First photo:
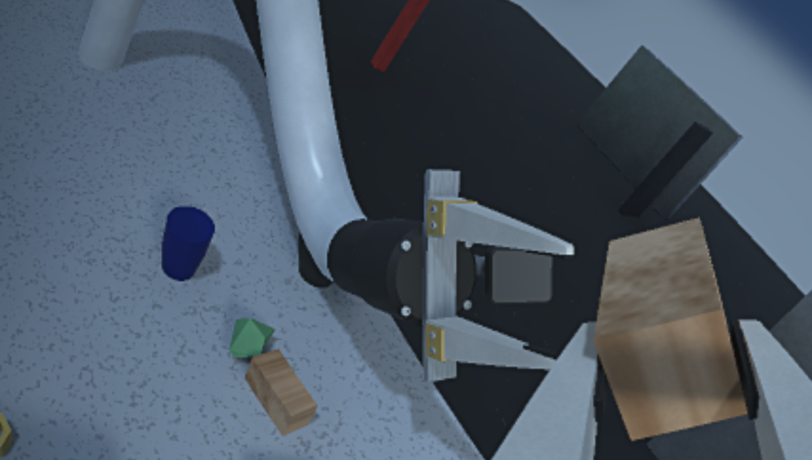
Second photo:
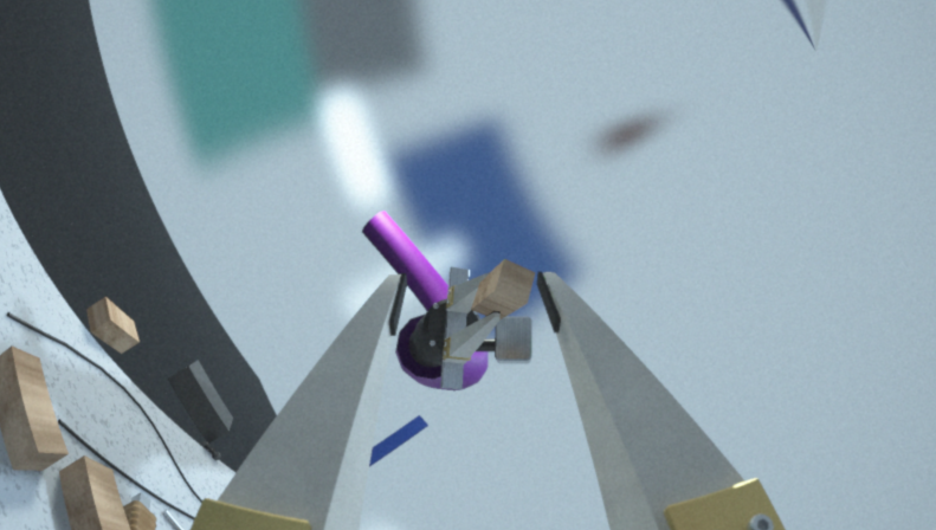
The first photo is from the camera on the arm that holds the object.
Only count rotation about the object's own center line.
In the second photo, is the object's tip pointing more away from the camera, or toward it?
toward
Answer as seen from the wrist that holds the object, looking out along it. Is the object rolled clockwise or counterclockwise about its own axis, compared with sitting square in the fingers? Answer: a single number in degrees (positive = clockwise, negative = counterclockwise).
-15
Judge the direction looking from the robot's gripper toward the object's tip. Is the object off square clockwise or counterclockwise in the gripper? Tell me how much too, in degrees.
15 deg counterclockwise
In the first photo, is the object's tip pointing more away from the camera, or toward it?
away
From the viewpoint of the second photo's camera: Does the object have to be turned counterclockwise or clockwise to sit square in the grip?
counterclockwise
